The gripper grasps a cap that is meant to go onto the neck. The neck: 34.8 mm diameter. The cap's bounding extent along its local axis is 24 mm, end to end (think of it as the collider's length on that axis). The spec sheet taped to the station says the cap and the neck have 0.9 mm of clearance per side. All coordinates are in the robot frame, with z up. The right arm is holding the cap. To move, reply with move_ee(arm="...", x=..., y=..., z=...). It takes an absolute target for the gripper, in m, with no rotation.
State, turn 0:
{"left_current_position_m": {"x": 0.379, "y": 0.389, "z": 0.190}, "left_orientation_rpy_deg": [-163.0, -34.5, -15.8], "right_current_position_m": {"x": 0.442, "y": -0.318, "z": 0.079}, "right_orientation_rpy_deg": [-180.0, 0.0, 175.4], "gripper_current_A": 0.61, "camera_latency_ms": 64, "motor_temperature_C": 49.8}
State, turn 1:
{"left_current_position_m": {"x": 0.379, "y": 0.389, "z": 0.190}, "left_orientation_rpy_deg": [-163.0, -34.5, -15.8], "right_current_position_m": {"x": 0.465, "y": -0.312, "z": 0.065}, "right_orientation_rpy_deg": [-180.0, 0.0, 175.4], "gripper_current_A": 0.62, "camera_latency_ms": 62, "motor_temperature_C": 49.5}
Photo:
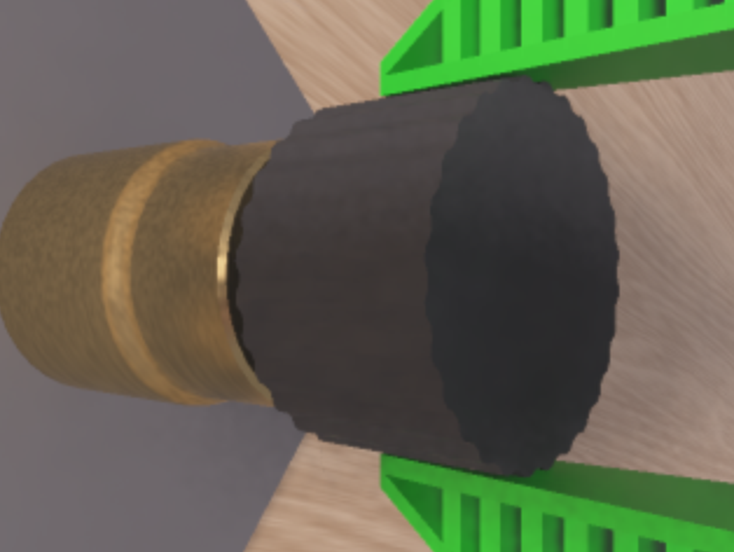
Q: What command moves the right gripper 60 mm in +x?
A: move_ee(arm="right", x=0.525, y=-0.312, z=0.065)
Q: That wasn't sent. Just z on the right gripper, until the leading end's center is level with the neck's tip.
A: move_ee(arm="right", x=0.465, y=-0.312, z=0.059)
